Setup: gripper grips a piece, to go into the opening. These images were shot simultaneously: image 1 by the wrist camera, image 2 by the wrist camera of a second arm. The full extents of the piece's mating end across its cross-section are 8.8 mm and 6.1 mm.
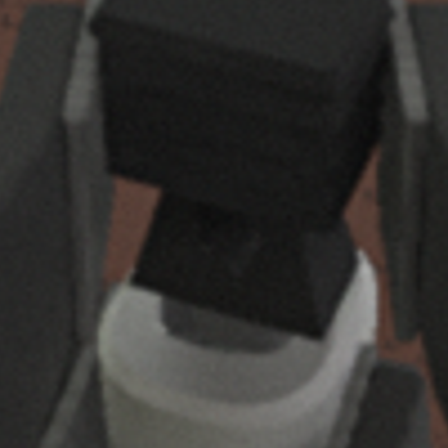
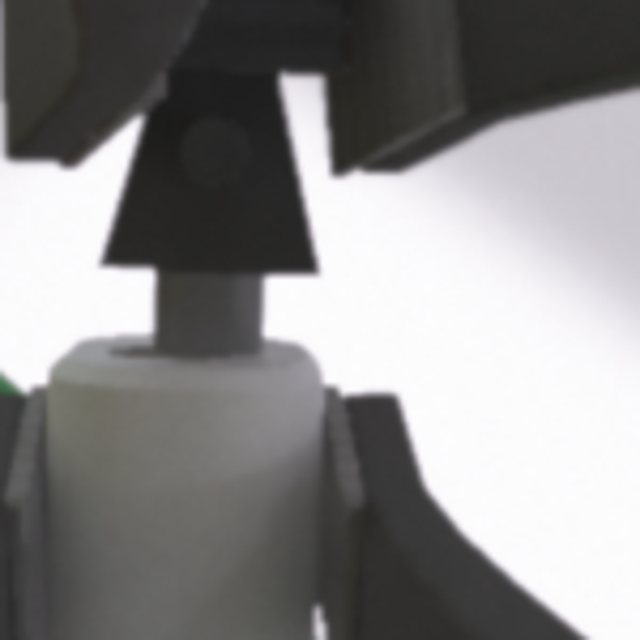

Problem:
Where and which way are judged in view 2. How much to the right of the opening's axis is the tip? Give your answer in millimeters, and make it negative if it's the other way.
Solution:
+2.8
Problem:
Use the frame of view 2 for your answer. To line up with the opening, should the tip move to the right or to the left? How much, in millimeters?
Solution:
Left, 2.8 mm
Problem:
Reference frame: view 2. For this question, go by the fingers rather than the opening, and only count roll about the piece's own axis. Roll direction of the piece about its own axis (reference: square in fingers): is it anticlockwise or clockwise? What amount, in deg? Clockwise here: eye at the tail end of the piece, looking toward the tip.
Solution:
Clockwise, 21.3 degrees
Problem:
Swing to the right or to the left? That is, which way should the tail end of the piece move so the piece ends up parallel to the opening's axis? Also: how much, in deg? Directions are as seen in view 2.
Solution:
Left, 1.5 degrees
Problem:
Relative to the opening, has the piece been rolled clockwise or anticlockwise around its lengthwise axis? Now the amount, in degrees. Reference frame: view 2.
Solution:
Anticlockwise, 1.4 degrees
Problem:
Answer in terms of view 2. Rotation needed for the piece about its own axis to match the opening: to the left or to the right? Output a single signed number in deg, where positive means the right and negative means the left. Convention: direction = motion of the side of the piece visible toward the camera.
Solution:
-1.4
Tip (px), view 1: (245, 324)
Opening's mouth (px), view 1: (215, 315)
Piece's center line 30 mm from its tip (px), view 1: (245, 57)
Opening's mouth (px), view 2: (170, 352)
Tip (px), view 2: (207, 350)
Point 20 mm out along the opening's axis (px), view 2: (174, 93)
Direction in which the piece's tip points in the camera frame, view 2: [-0.04, 1.00, 0.01]
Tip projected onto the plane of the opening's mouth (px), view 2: (207, 354)
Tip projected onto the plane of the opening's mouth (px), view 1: (245, 326)
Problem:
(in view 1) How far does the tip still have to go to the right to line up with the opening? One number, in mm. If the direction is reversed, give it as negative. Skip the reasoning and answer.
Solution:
-2.4
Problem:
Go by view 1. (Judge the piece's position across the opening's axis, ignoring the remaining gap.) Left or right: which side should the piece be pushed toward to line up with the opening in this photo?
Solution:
left
